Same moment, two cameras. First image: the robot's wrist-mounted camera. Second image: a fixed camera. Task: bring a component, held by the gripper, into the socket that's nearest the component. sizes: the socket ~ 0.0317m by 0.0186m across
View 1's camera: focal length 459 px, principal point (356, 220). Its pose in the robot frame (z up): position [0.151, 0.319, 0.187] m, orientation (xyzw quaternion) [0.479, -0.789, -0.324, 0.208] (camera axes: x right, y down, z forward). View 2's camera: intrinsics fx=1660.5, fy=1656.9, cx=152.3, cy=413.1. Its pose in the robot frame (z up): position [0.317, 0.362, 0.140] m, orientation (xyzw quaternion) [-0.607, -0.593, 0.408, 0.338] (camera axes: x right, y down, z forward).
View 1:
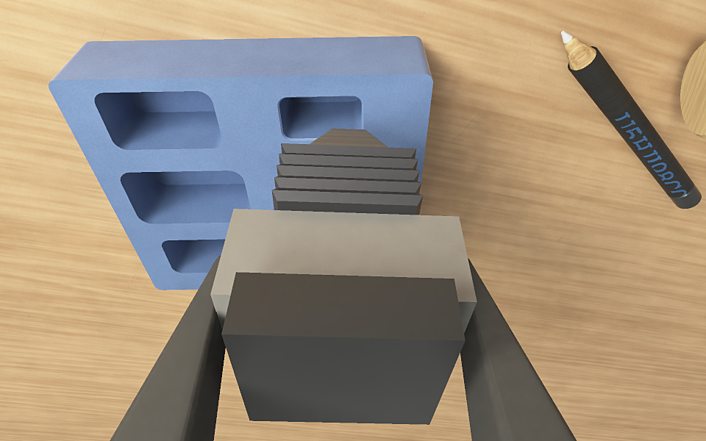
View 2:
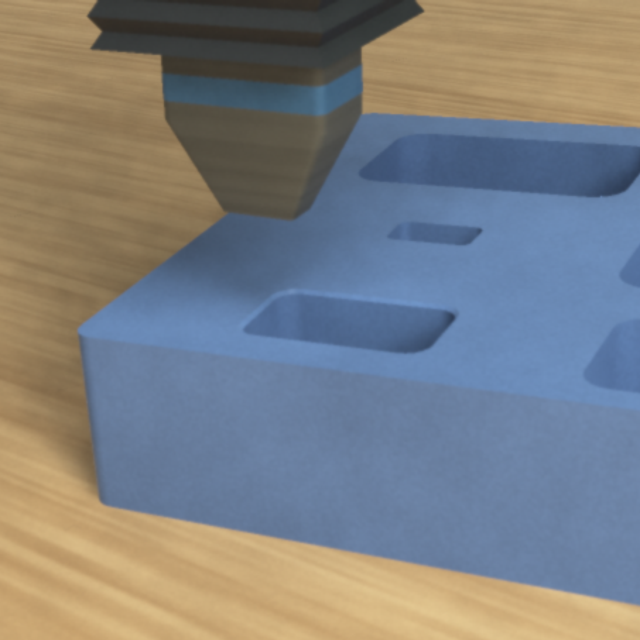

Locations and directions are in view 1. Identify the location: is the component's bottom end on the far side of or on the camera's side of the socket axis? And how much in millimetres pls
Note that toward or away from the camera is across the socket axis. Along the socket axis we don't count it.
6 mm to the camera's side
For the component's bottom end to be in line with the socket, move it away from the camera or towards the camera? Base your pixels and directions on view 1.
away
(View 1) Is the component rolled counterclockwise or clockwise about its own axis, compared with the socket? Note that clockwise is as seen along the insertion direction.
clockwise
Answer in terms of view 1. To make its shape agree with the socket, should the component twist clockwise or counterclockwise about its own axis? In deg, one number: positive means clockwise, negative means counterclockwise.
-3.0
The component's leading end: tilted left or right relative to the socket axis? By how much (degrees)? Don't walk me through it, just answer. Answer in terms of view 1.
1.2° right
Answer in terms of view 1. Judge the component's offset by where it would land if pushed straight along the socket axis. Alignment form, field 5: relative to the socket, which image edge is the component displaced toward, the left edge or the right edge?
Right edge
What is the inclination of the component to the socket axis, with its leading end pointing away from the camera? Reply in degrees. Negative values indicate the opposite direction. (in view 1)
-0.9
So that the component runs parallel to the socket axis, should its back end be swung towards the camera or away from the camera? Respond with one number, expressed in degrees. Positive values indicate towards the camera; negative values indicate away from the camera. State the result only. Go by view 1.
0.9
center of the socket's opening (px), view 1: (321, 119)
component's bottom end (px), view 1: (348, 136)
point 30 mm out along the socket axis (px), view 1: (318, 167)
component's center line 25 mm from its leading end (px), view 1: (347, 183)
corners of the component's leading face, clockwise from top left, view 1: (331, 128), (366, 129), (365, 145), (330, 143)
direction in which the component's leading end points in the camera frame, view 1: [0.00, -0.72, 0.69]
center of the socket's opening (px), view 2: (348, 319)
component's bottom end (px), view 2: (267, 209)
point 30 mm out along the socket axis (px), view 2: (339, 141)
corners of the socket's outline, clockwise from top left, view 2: (235, 330), (283, 288), (461, 308), (420, 354)
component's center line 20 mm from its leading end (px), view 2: (261, 85)
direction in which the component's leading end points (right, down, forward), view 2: [0.07, 0.90, 0.44]
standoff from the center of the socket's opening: 20 mm
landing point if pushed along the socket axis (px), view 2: (274, 325)
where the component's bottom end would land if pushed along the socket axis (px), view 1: (348, 106)
